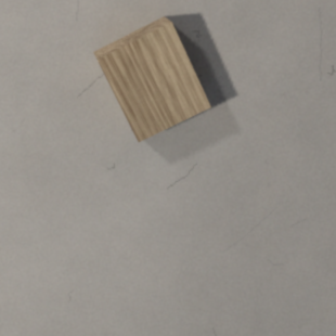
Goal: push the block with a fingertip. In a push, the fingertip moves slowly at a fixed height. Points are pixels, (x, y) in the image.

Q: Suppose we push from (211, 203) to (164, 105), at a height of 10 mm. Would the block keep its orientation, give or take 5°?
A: Yes
